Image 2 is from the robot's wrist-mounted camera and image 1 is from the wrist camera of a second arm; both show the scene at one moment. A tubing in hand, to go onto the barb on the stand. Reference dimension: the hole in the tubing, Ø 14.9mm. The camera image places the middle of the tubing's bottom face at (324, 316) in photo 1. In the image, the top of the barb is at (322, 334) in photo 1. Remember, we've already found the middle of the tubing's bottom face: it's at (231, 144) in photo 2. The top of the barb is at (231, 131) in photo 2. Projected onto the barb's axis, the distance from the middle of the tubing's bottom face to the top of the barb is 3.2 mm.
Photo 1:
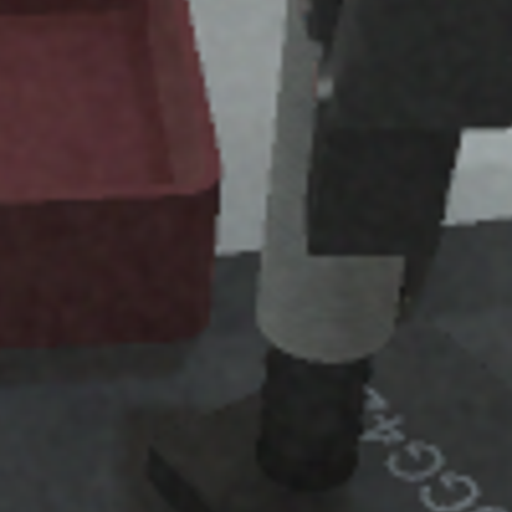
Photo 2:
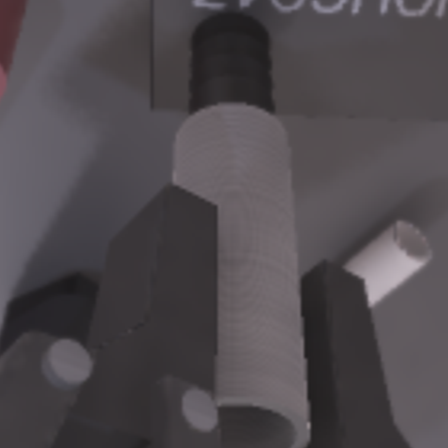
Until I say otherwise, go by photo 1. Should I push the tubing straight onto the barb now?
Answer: Yes. It's lined up and straight, so guide it straight on.
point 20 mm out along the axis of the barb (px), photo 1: (338, 218)
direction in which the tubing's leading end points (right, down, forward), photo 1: [0.02, 0.71, 0.71]
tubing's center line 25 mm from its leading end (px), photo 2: (233, 266)
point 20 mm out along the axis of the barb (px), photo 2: (232, 223)
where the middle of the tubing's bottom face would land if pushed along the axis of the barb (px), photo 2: (231, 131)
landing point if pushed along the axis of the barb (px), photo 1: (322, 334)
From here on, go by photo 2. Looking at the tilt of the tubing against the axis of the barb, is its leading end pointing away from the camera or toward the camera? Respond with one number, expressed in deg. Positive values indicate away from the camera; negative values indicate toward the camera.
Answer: 0
